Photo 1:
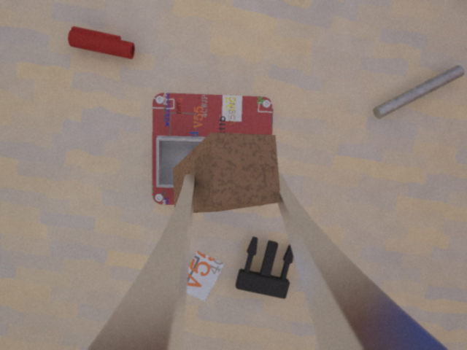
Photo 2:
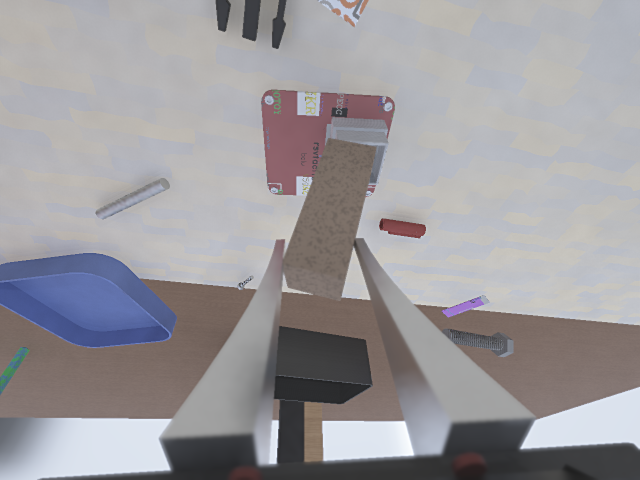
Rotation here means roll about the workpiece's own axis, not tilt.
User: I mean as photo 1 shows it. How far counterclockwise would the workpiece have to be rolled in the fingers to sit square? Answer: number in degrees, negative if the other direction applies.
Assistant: -2
